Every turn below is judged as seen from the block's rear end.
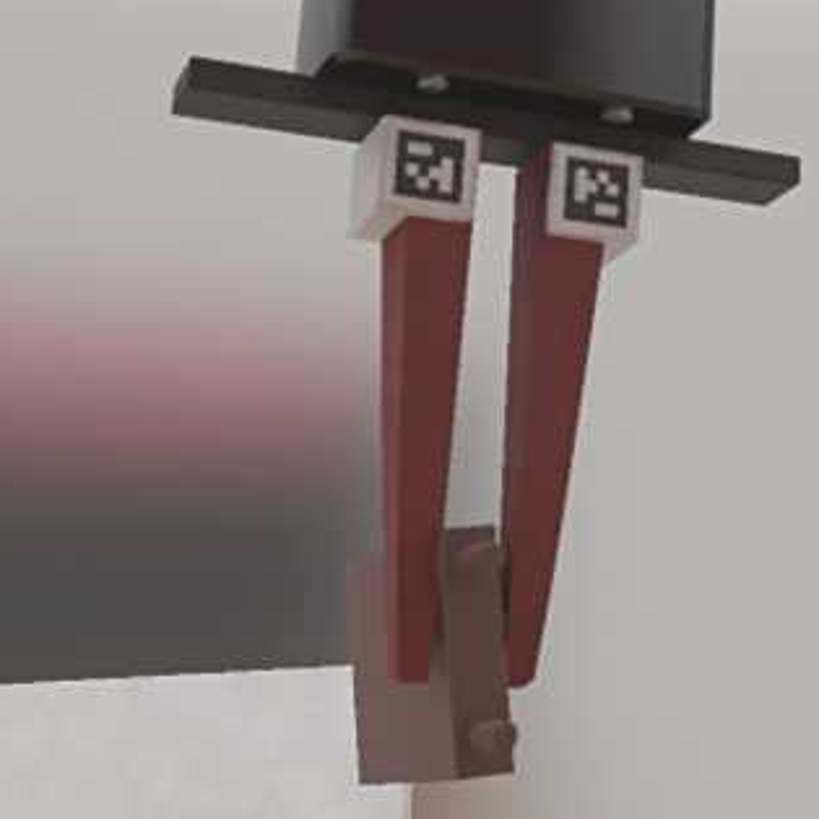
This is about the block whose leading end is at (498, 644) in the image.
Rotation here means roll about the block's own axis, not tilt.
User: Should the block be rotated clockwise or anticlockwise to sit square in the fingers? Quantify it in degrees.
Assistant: 9 degrees anticlockwise
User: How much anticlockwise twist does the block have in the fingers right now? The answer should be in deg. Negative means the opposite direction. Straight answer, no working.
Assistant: -9
